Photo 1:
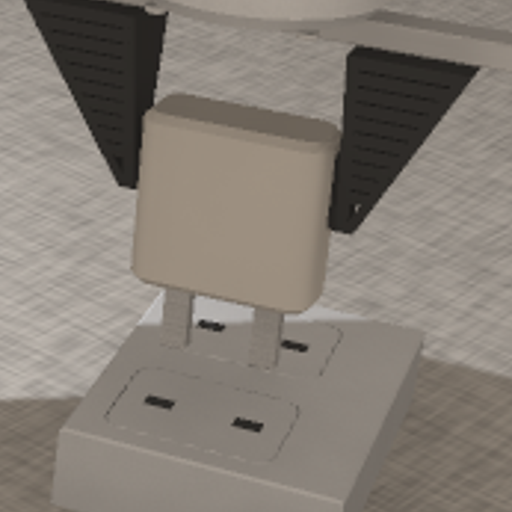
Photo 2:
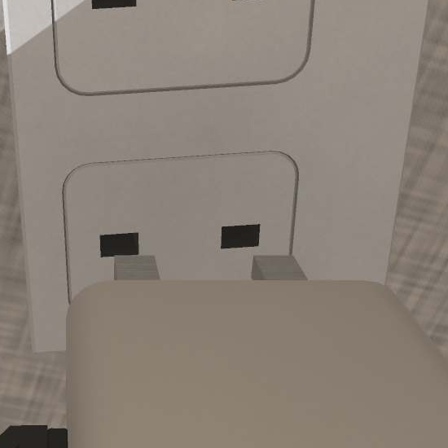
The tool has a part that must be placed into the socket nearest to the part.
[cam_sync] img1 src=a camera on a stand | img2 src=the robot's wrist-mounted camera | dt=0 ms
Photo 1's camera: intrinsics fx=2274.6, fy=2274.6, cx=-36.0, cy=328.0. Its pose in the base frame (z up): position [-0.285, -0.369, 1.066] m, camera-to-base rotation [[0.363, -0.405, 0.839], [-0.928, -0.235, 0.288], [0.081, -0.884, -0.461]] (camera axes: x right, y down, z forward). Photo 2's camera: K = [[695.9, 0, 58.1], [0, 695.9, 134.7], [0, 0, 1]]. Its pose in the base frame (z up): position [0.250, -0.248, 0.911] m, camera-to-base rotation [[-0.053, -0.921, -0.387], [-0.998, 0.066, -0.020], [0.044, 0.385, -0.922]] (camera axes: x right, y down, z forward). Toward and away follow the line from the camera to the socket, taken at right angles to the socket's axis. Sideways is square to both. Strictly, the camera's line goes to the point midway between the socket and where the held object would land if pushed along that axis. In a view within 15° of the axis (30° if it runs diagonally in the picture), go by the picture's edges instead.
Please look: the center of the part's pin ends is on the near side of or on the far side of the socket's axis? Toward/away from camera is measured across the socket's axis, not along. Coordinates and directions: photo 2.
Near side
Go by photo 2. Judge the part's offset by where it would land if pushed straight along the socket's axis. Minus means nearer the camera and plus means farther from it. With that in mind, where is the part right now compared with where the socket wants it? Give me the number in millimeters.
-3.6 mm
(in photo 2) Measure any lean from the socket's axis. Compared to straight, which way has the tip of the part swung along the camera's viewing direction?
Away from the camera
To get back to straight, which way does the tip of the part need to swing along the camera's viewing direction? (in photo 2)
Toward the camera
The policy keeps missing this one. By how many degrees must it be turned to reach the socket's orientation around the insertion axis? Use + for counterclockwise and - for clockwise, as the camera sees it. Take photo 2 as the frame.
3°
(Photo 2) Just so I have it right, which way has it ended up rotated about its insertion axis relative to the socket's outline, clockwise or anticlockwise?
Clockwise
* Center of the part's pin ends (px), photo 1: (218, 355)
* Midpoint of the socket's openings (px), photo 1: (203, 413)
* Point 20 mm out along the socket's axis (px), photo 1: (214, 339)
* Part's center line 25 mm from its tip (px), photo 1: (228, 258)
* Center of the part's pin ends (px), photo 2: (202, 264)
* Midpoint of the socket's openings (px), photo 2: (180, 240)
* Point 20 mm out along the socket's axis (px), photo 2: (206, 308)
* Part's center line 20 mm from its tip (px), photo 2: (231, 344)
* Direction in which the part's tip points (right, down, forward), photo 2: [0.00, -0.36, 0.93]
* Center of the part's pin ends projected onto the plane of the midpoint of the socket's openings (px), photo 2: (183, 220)
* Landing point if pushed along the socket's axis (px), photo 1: (210, 406)
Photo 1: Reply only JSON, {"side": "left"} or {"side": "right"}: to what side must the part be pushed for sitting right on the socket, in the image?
{"side": "left"}
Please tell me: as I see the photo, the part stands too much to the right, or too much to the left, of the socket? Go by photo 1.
Too much to the right
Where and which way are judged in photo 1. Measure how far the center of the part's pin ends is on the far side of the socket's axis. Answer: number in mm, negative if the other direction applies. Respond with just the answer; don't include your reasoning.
+3.9
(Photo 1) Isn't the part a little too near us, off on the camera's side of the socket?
No
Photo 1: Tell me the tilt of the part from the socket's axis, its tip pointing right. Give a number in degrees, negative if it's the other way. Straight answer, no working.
+2
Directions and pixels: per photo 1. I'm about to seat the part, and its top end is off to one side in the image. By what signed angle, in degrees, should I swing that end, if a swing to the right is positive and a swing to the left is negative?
2°
